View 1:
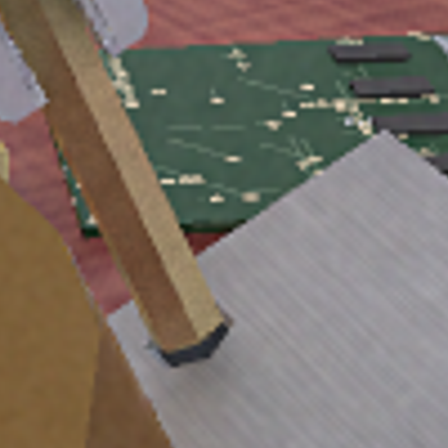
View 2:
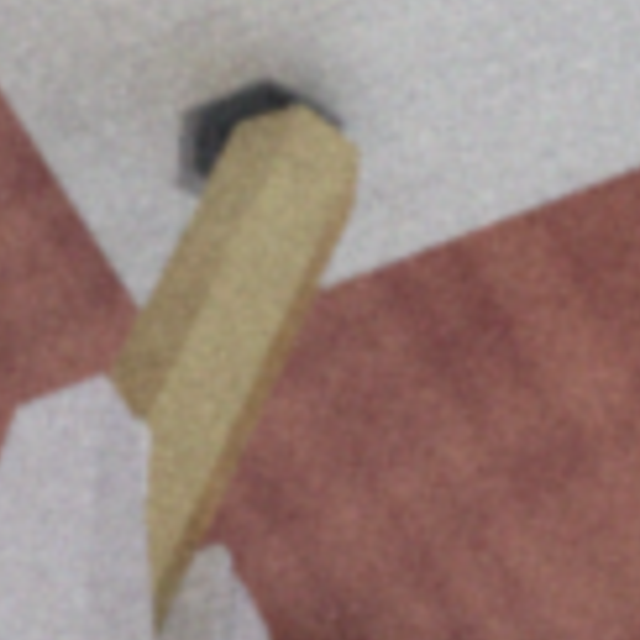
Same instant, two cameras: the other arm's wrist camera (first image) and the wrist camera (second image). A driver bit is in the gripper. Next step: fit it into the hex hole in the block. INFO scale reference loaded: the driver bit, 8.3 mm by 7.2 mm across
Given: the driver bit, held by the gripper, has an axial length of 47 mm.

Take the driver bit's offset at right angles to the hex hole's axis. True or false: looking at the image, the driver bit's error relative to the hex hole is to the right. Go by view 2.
True

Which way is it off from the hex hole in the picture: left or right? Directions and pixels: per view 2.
Right

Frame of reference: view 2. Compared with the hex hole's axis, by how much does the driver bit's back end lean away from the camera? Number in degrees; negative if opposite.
0

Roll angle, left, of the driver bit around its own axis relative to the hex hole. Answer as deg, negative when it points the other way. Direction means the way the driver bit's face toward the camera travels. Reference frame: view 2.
0

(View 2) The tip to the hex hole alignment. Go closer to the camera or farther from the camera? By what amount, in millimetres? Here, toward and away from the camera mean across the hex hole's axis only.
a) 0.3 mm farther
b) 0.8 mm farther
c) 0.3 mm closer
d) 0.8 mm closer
b

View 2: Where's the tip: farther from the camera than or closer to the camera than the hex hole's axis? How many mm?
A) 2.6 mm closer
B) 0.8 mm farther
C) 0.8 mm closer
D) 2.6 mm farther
C
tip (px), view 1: (189, 334)
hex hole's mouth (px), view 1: (189, 334)
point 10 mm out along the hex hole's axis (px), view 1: (150, 269)
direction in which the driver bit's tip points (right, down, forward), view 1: [0.44, 0.86, 0.25]
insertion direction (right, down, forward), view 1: [0.49, 0.73, 0.48]
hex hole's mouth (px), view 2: (258, 153)
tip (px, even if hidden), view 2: (299, 160)
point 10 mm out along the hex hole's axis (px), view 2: (256, 256)
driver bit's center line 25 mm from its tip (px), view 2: (169, 427)
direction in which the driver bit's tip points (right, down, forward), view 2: [0.33, -0.64, 0.69]
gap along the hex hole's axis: 1.9 mm
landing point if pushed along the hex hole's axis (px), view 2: (299, 141)
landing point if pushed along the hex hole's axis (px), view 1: (197, 346)
